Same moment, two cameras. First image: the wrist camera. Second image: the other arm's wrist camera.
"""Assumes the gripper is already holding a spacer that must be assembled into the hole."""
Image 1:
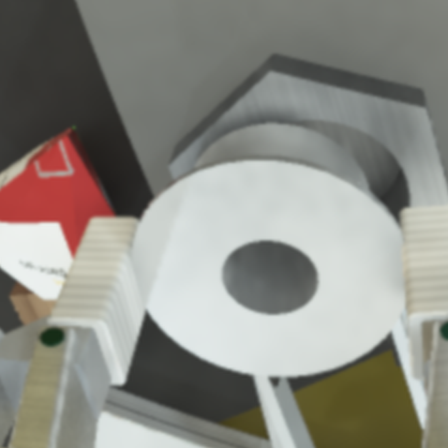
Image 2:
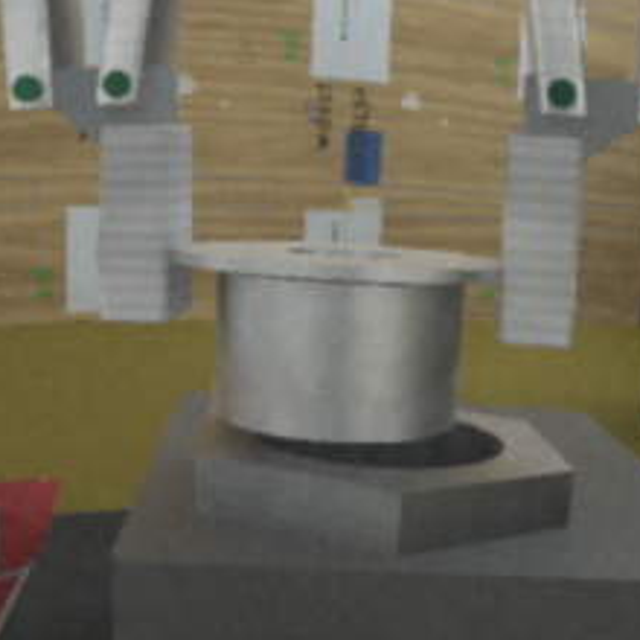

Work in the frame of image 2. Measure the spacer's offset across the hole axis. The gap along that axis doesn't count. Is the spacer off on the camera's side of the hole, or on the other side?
the other side
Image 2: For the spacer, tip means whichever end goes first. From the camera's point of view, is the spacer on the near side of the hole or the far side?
The far side.
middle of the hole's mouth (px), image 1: (315, 202)
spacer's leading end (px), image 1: (278, 203)
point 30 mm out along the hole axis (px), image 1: (311, 289)
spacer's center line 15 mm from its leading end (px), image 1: (273, 244)
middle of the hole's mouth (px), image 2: (378, 434)
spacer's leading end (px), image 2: (334, 413)
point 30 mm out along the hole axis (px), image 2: (390, 247)
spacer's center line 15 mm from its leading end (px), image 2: (339, 321)
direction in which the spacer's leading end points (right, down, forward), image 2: [-0.04, 0.94, 0.34]
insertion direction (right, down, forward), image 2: [-0.04, 0.94, 0.34]
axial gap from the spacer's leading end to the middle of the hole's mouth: 2.5 mm
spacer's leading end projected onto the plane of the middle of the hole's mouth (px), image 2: (333, 428)
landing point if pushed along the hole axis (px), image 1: (279, 196)
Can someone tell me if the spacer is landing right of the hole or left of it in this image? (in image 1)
It's landing left of it.
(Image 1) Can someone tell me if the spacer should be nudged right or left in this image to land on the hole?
It should be nudged right.
